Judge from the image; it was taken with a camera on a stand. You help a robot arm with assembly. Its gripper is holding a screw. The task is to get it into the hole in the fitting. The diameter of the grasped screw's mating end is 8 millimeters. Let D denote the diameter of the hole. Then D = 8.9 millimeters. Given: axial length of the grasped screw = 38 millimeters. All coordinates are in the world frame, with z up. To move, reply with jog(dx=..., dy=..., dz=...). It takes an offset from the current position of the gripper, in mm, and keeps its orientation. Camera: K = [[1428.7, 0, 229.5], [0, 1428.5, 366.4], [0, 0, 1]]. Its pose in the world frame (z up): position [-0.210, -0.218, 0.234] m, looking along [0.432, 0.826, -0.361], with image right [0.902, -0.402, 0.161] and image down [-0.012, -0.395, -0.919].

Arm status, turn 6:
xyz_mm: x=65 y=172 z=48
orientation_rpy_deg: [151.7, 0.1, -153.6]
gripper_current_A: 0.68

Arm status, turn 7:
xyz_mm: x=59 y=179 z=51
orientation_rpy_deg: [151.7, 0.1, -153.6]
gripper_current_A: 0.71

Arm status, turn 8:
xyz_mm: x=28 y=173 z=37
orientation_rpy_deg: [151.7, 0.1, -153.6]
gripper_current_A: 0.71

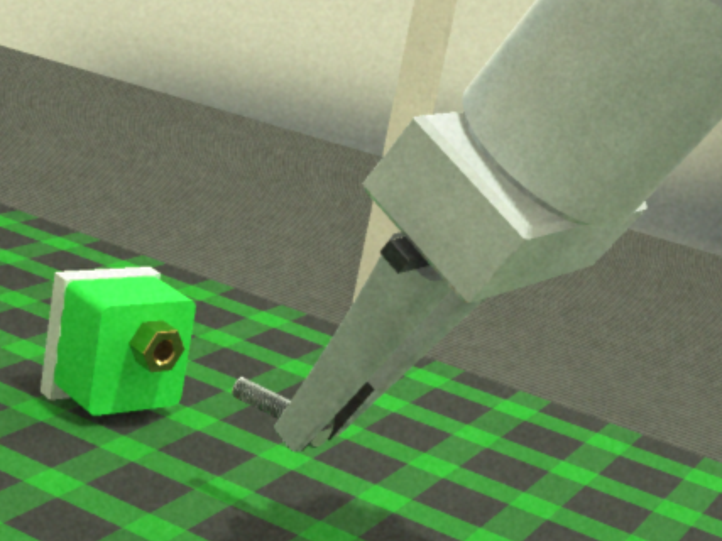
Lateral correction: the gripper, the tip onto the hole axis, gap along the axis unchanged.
jog(dx=1, dy=0, dz=-7)
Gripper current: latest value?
0.71 A
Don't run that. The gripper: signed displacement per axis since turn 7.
x=-31 y=-6 z=-14
